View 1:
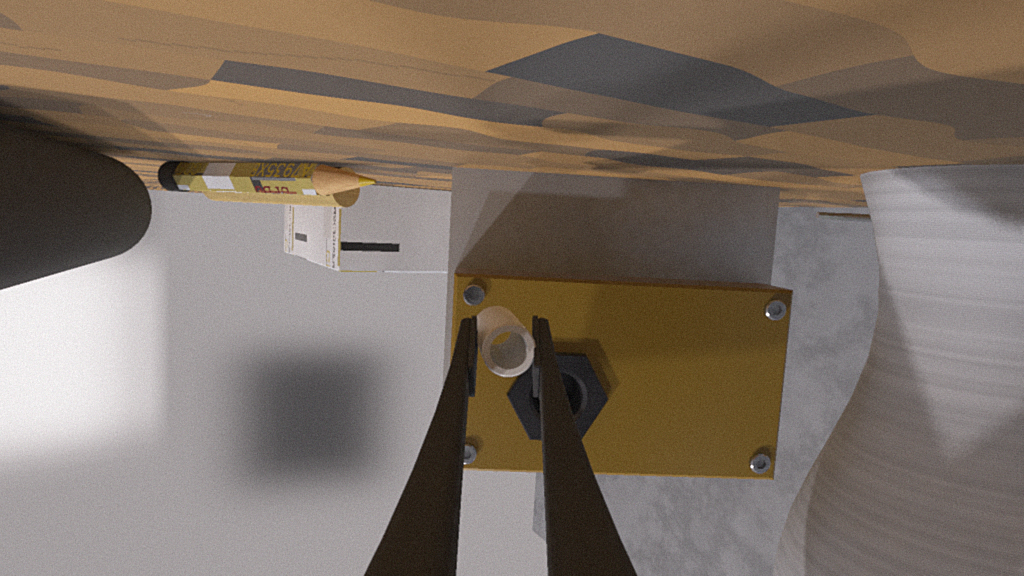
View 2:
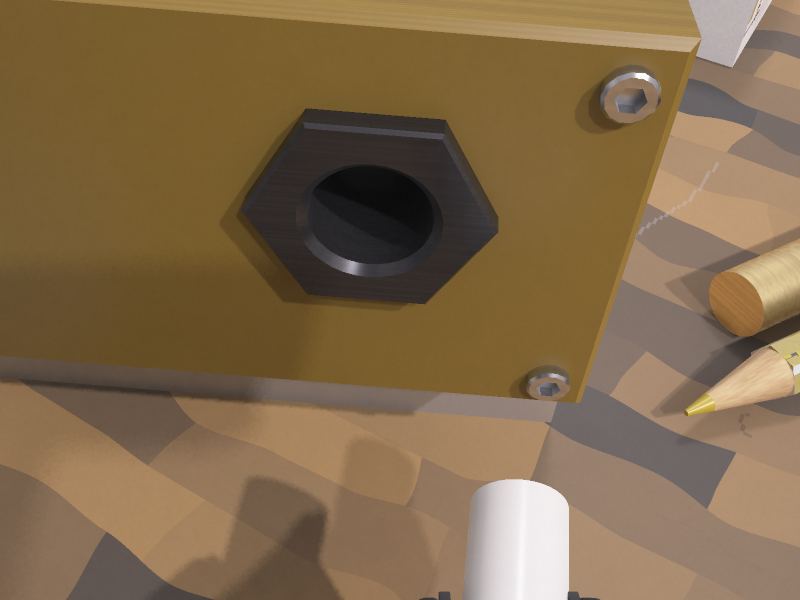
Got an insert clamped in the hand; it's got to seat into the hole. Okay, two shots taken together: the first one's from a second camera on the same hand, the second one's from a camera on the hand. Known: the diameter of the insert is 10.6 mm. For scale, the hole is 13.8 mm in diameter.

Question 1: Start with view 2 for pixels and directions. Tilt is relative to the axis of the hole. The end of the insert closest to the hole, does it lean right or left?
It leans right.
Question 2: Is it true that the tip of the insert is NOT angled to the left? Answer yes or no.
yes
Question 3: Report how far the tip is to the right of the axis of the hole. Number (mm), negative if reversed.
17.0
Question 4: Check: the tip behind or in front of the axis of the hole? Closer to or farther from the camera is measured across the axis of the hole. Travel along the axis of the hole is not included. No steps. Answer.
Behind
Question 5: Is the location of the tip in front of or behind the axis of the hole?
Behind
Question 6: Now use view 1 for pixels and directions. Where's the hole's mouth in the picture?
(558, 398)
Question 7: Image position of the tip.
(495, 328)
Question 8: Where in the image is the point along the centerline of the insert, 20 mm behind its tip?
(506, 345)
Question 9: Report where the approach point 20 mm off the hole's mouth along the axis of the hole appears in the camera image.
(569, 421)
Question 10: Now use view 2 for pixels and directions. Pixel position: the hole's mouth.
(369, 224)
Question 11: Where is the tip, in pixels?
(519, 507)
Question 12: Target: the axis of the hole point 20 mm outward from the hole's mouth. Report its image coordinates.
(351, 367)
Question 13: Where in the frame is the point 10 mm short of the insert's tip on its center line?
(515, 593)
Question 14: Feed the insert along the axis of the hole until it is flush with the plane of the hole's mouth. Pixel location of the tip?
(513, 367)
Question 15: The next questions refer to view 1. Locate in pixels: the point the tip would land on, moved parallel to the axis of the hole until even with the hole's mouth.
(493, 315)
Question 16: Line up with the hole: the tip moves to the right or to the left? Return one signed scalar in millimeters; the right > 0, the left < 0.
17.5
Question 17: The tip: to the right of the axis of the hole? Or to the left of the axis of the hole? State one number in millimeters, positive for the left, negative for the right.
17.5
